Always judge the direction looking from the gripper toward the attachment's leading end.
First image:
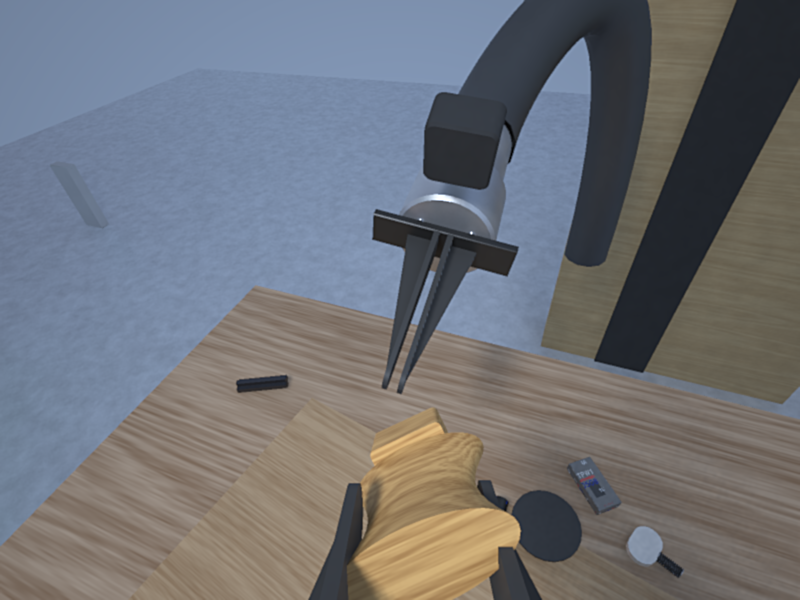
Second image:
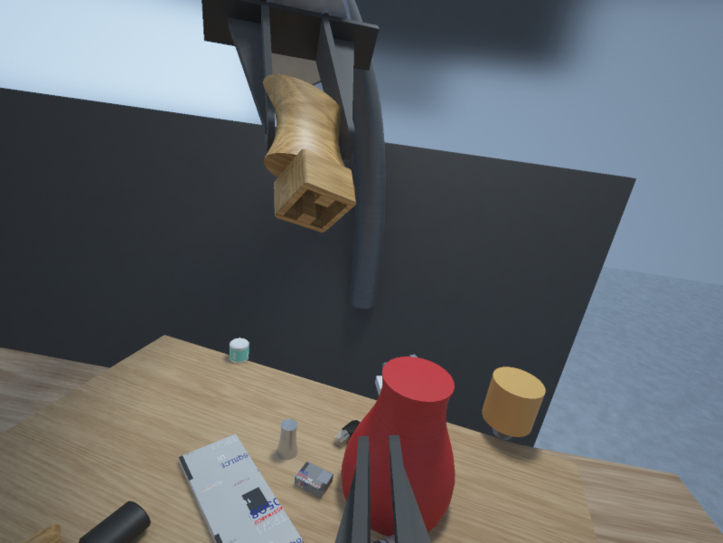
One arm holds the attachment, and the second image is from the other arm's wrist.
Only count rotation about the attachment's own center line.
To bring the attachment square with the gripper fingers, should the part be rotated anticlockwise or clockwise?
clockwise
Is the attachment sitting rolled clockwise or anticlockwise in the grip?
anticlockwise
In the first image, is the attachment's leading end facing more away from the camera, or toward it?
away
